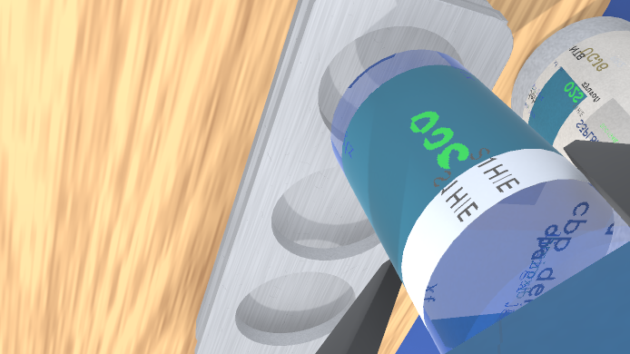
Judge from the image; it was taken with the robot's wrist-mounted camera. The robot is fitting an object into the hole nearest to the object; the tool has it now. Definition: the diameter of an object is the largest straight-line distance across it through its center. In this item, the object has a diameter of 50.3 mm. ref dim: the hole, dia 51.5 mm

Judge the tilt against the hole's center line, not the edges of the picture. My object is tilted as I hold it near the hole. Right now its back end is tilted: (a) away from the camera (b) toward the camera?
b

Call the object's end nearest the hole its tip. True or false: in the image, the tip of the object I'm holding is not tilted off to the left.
False

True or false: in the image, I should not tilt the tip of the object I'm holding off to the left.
True
